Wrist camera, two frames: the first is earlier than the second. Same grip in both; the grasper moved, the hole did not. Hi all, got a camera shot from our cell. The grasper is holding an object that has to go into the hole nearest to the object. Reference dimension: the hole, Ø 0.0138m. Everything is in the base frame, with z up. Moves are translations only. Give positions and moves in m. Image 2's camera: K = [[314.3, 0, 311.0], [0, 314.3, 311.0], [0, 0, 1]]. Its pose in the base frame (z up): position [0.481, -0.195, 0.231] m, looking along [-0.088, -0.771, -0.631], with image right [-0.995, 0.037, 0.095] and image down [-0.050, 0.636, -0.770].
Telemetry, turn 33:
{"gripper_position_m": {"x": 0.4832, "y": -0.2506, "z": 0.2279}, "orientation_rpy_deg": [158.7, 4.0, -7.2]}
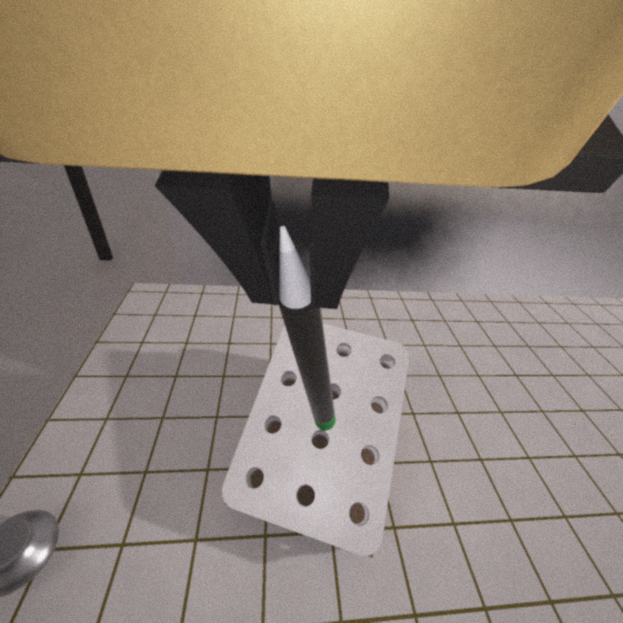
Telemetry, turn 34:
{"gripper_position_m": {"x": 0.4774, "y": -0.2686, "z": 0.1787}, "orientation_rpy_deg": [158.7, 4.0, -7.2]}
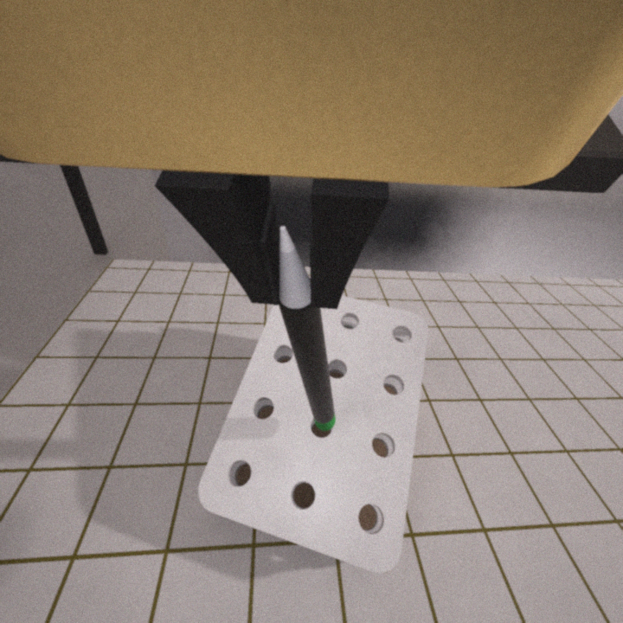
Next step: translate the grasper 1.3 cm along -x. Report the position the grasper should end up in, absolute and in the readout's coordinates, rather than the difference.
{"x": 0.4644, "y": -0.2686, "z": 0.1787}
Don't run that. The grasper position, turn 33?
{"x": 0.4832, "y": -0.2506, "z": 0.2279}
